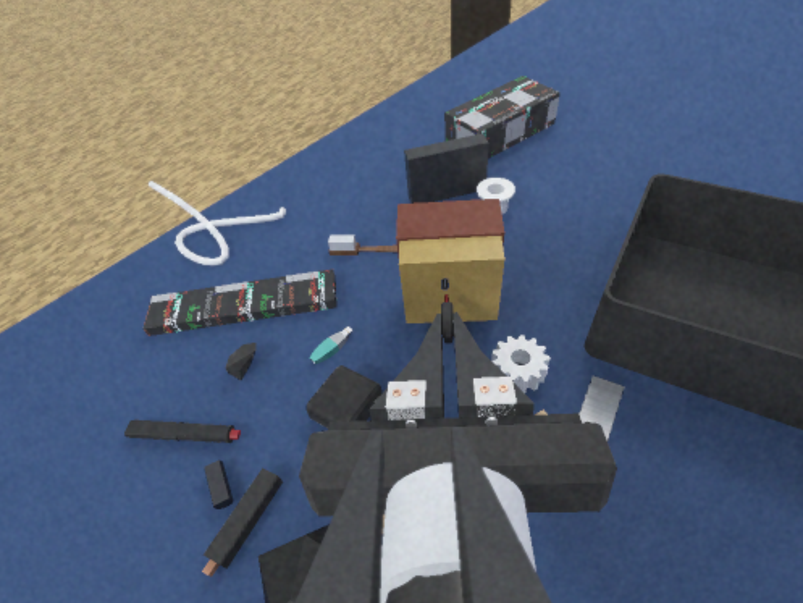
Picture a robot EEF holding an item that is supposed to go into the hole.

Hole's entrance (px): (444, 284)
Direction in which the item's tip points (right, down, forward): [0.01, -0.88, 0.48]
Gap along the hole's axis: 8.7 mm
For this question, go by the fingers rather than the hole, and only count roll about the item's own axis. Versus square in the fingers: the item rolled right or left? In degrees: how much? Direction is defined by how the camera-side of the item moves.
Hard to tell from this view: probably between 26.0 deg left and 14.0 deg right. I'd look again from closer, or from another side.
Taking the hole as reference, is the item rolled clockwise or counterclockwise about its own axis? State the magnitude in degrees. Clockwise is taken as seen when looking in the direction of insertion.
Hard to tell from this view: somewhere between 26.0 deg clockwise and 14.0 deg counterclockwise. I'd look again from closer, or from another side.
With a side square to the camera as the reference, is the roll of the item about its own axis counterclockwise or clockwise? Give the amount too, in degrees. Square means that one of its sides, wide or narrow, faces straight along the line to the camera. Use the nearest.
Can't tell exactly from this view: somewhere between 24.0 deg clockwise and 16.0 deg counterclockwise. A closer look or another angle would help.
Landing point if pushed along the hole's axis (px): (446, 287)
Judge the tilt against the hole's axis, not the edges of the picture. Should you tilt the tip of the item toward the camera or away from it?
away
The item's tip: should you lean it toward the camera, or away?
away
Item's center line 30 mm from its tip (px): (448, 340)
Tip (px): (446, 297)
